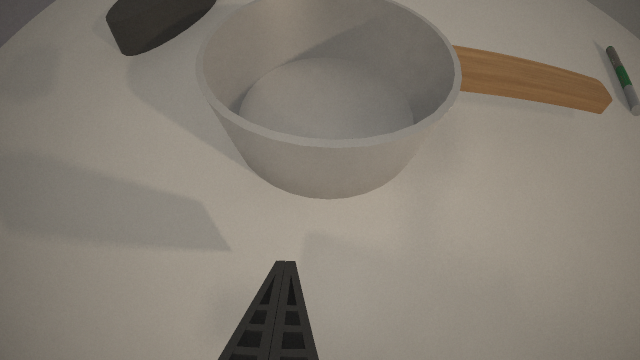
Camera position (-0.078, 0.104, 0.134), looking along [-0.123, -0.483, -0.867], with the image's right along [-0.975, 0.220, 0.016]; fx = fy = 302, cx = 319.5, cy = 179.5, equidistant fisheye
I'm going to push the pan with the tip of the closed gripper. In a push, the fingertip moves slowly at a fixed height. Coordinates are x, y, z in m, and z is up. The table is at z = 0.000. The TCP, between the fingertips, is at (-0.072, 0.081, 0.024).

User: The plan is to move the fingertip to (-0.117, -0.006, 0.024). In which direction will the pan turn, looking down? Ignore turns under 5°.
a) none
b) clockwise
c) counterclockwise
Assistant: a

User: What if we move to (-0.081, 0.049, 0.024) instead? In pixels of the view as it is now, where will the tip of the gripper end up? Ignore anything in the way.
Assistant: (293, 198)

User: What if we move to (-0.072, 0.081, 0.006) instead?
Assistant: (290, 287)

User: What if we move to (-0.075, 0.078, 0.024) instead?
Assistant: (293, 269)

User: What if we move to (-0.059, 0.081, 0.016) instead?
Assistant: (255, 288)

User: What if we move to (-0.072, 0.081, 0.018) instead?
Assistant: (288, 282)
